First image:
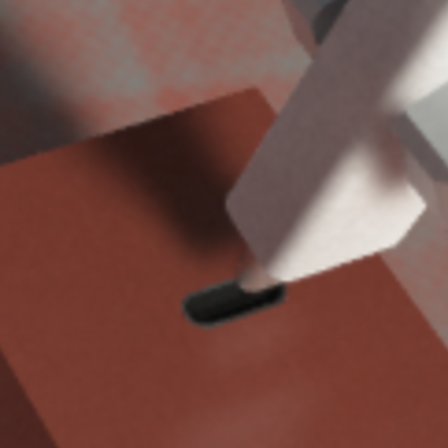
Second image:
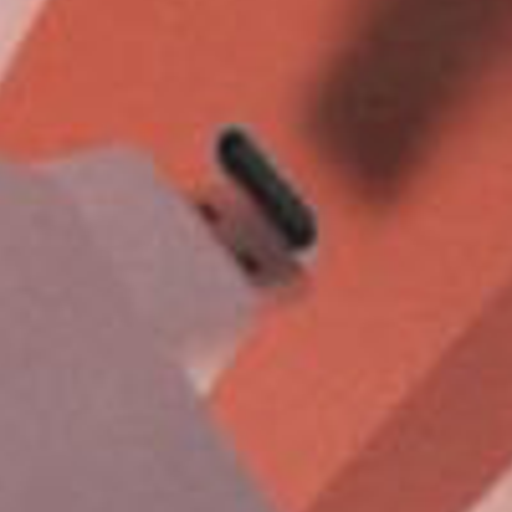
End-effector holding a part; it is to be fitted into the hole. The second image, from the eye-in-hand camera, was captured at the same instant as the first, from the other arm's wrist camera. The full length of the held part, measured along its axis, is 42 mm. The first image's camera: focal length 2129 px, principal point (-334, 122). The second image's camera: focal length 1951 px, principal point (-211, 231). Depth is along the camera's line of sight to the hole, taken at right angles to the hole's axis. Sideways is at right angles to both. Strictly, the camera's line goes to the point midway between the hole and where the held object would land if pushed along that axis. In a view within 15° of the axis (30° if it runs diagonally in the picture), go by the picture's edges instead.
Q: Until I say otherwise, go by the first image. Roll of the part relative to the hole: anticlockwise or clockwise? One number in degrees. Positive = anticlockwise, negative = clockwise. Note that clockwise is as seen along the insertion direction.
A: 0.0
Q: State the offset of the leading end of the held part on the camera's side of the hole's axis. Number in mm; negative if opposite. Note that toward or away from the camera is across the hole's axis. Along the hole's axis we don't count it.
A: -2.5
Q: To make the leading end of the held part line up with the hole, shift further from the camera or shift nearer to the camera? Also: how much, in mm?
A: 2.5 mm nearer
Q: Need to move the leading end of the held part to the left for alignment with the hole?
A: yes
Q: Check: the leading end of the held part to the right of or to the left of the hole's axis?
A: right
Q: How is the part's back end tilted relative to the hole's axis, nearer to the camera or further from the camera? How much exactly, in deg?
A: 2.4° nearer
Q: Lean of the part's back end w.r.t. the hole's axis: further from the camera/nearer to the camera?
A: nearer
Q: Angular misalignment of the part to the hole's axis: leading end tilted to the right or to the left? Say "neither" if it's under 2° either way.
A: left
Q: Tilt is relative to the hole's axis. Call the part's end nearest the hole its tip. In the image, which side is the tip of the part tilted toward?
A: Left
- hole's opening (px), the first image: (234, 299)
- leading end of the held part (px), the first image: (279, 268)
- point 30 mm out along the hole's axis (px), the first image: (362, 54)
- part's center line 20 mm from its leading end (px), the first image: (377, 125)
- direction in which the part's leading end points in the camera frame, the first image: [-0.10, 0.55, 0.83]
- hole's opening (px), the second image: (265, 190)
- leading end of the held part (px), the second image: (264, 240)
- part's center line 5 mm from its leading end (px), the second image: (195, 259)
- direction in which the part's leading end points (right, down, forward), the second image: [0.84, -0.20, 0.51]
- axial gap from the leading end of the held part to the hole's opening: 2.8 mm
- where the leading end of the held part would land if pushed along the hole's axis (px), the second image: (299, 232)
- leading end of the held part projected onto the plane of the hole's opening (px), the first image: (268, 287)
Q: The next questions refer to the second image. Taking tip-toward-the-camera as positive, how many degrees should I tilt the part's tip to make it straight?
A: -3.5 degrees
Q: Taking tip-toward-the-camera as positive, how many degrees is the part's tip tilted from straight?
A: 3.5 degrees
